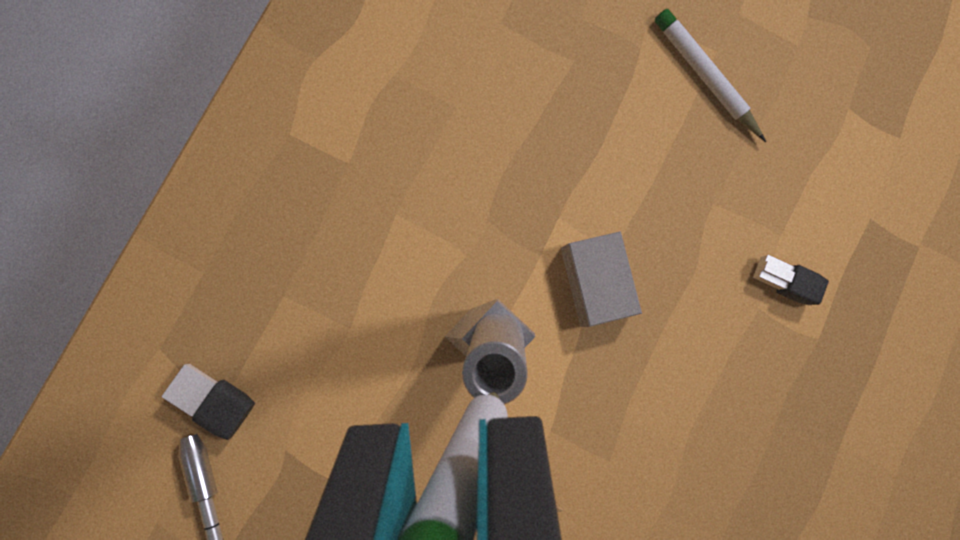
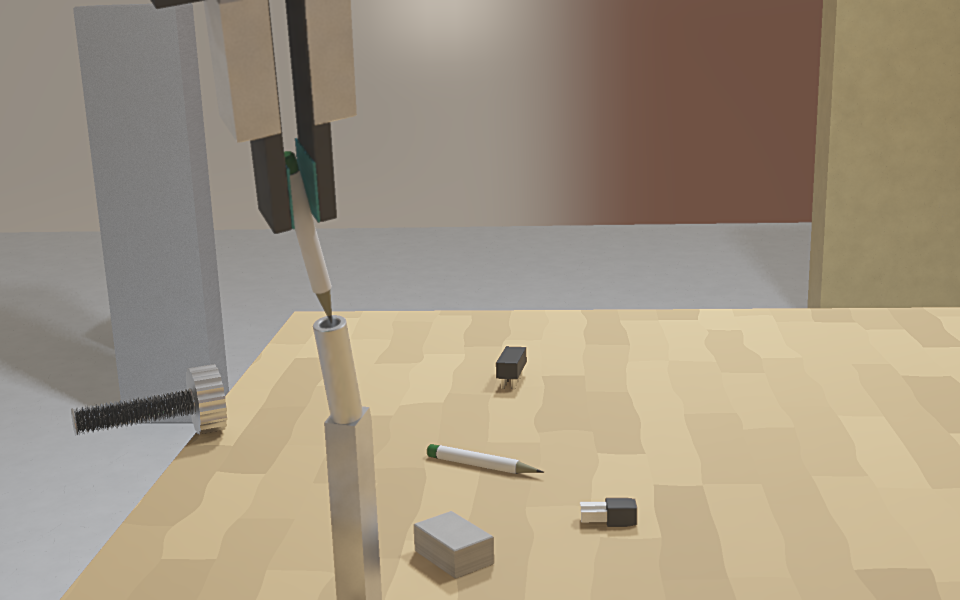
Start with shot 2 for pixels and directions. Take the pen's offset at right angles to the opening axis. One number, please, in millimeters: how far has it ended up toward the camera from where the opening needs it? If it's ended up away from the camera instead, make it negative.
+4.1 mm

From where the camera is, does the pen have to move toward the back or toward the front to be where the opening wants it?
back

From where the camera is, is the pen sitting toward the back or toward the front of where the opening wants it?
front

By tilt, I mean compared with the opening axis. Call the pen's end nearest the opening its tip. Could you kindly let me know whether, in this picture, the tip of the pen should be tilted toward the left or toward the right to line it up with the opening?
The tip should be tilted toward the left.

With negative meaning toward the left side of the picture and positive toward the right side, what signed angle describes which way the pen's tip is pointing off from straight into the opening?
+4°

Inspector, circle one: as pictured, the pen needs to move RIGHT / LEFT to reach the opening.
Left
